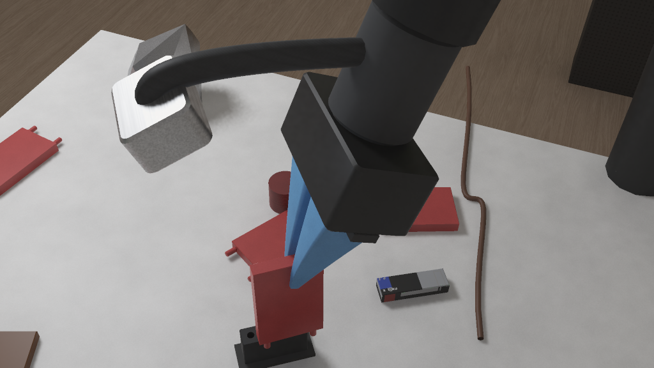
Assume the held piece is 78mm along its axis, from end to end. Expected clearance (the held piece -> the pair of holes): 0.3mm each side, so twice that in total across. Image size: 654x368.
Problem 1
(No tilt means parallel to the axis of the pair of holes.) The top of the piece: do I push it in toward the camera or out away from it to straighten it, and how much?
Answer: In toward the camera, 3 degrees
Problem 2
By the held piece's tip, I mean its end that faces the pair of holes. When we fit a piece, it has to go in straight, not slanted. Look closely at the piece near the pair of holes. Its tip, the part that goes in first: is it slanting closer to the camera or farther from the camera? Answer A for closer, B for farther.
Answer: A
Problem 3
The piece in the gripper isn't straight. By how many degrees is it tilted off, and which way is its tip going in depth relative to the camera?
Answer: 3°, tip toward the camera
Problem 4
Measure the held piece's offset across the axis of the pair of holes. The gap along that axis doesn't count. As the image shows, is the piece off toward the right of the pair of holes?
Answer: Yes
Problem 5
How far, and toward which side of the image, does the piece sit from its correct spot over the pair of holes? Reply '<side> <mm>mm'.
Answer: right 11mm
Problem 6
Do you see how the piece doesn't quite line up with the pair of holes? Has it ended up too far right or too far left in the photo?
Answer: It's ended up too far right.
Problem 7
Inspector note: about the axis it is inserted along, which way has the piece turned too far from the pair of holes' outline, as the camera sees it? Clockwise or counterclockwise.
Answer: counterclockwise
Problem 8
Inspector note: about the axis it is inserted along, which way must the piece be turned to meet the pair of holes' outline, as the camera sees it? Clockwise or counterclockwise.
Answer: clockwise
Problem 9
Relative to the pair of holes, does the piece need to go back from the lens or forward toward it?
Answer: Back from the lens, 13 mm.
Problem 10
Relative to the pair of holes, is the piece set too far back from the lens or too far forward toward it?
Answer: Too far forward toward the lens, 13 mm.
